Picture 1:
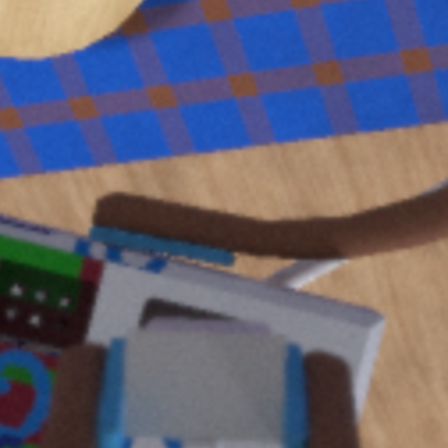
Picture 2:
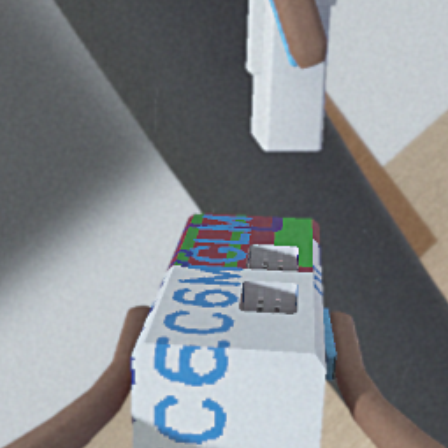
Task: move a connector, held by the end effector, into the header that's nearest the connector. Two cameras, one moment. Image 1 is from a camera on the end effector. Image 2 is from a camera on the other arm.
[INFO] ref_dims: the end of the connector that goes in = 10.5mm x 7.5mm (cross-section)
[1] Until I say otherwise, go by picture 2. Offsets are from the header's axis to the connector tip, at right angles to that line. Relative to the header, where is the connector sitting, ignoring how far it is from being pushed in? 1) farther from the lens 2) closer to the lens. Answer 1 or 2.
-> 2
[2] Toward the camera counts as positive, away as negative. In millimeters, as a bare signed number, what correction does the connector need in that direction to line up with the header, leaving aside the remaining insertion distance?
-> -1.7
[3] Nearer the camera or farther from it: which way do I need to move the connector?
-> Farther from it.
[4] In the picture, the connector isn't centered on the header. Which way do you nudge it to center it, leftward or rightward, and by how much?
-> Leftward, 1.1 mm
